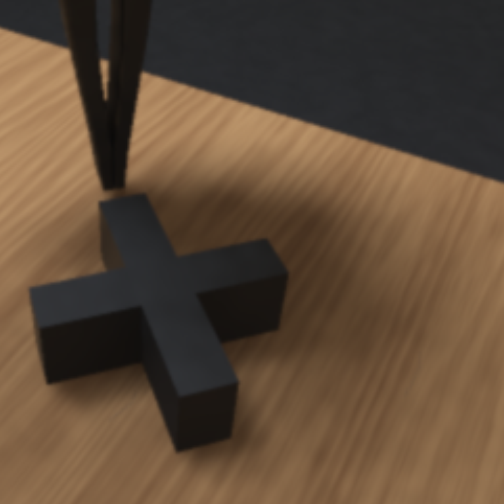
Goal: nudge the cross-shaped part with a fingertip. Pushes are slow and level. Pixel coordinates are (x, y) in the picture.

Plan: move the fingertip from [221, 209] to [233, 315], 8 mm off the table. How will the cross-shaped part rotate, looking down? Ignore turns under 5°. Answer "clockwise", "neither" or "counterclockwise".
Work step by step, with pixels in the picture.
In the picture, it goes mostly down.
The center of mass is at [159, 309]. Projected to the push's height, it's at [158, 322].
The push's line passes right of the center of mass.
Pushing down, right of the center of mass, turns it clockwise.
Answer: clockwise
